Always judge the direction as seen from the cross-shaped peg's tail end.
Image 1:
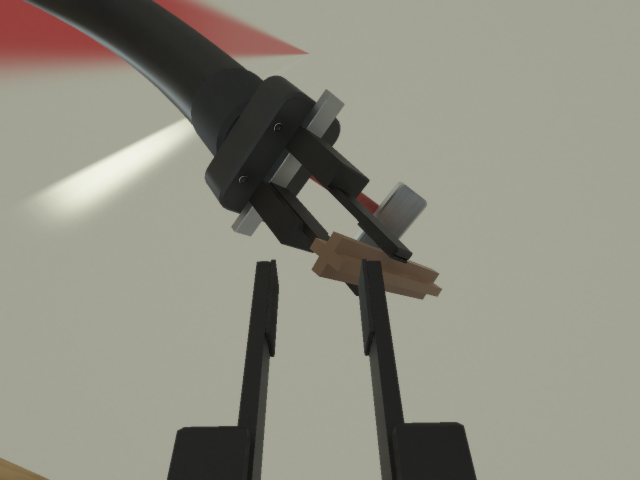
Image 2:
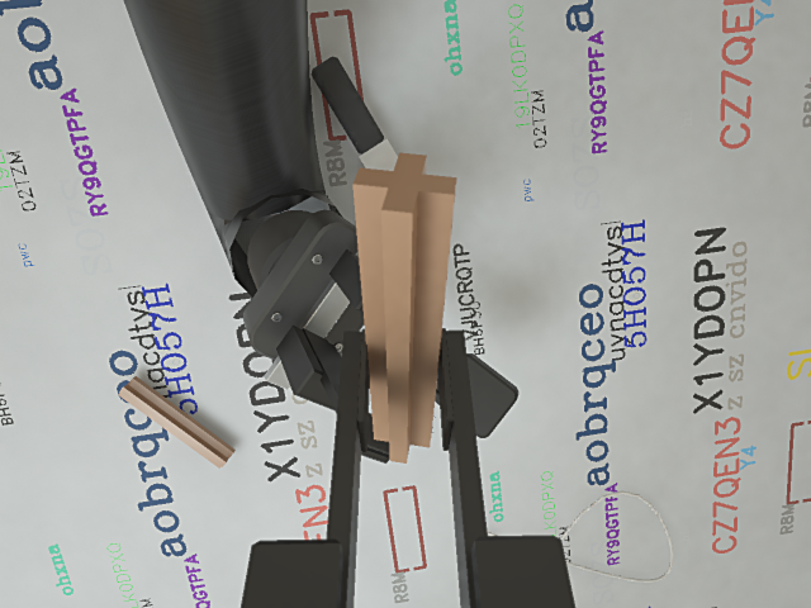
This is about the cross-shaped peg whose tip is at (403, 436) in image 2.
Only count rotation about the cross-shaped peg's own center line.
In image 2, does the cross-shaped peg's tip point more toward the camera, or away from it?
away
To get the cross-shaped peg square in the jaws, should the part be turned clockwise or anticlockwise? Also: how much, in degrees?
anticlockwise, 10°
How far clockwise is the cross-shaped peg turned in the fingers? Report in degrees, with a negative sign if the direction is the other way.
10
